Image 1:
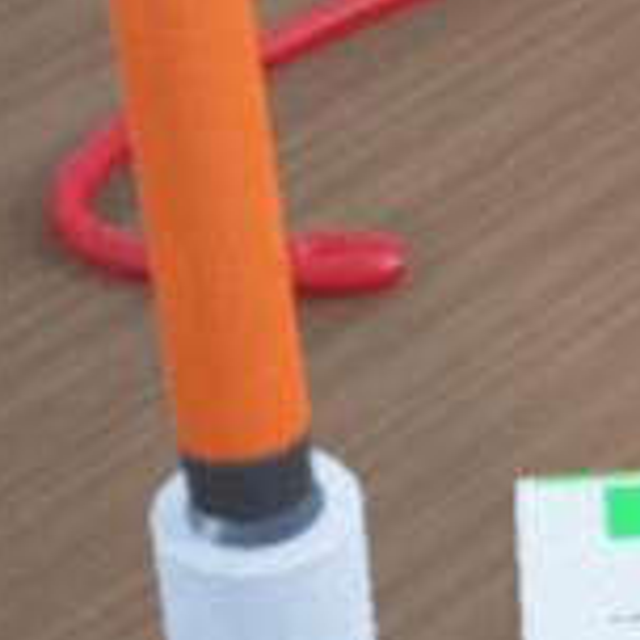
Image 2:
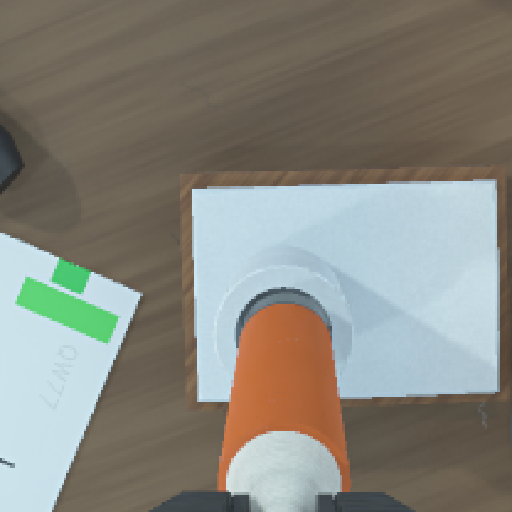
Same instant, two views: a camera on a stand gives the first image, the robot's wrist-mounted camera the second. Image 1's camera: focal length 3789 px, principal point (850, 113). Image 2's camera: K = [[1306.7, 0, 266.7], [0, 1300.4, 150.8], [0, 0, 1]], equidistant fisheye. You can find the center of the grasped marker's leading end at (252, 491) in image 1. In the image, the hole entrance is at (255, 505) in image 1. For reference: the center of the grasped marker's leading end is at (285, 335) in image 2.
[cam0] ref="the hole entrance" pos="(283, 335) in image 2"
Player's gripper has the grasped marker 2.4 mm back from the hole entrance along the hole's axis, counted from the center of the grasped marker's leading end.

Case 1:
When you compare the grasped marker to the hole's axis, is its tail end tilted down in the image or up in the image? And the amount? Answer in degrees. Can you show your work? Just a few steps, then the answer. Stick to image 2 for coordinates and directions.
Leading end at (285, 335)
50 mm back along its center line: (284, 419)
If it were straight, that would be at (285, 385)
The difference has a component of 34.0 px down in the image
At about 7.21 px/mm, that's 34.0 / 7.21 = 4.7 mm
Its tail end leans asin(4.7 / 50) = 5° that way, so its leading end points up in the image
Final answer: down, 5 degrees
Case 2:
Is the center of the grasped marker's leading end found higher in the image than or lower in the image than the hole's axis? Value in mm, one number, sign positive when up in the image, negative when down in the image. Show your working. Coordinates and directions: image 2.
Leading end at (285, 335), hole at (283, 335)
Gap along the axis ≈ 2.4 mm
Pushed straight in, it lands at (285, 333)
Its miss has a component of 2.0 px up in the image
Scale that way ≈ 5.64 px/mm
Offset = 2.0 / 5.64 = 0.4 mm
Final answer: +0.4
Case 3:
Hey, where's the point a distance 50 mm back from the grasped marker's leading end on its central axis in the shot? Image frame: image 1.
(198, 124)
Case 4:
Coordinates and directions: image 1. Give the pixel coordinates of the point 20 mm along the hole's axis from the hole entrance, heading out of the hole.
(240, 371)
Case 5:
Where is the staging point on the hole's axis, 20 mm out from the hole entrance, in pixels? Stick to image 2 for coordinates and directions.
(283, 352)
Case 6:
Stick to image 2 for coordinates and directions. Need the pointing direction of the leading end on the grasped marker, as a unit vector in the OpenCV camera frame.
[0.02, -0.09, 1.00]
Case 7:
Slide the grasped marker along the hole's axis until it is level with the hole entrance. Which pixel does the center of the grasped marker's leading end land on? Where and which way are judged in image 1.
(254, 507)
